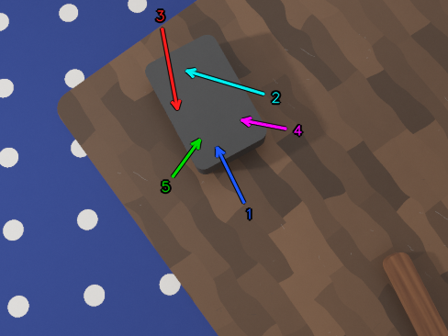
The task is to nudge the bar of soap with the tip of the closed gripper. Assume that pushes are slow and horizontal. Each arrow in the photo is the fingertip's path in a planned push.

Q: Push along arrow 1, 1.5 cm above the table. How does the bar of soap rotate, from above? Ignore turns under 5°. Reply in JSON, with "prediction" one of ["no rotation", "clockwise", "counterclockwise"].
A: {"prediction": "no rotation"}
